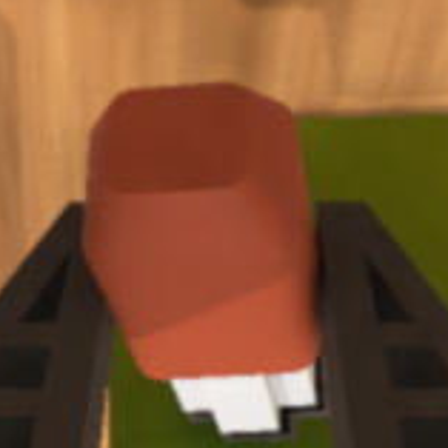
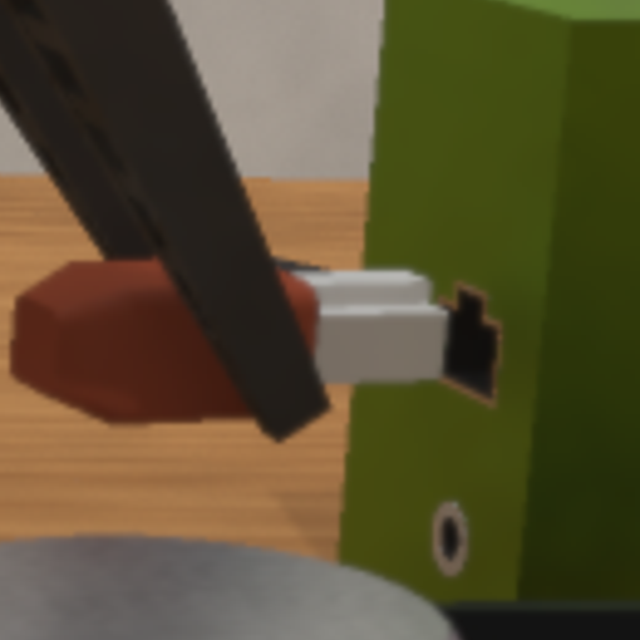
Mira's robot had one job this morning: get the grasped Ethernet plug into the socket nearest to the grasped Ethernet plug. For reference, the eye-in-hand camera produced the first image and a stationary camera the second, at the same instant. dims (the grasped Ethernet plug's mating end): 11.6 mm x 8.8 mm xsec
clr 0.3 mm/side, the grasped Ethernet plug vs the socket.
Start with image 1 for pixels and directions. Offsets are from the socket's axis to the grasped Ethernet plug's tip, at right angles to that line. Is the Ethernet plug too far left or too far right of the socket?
left
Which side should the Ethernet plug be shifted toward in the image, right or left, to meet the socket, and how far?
Right, 0.8 mm
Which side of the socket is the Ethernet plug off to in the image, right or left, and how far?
Left, 0.8 mm
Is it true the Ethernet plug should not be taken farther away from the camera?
No
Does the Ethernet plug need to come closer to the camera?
No.
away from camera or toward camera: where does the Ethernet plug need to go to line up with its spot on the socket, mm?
away from camera, 2.3 mm
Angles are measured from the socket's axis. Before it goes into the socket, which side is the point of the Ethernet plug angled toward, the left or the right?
It's angled toward the right.
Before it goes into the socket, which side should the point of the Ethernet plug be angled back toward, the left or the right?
It should be angled back toward the left.
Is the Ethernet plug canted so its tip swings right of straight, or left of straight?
Right
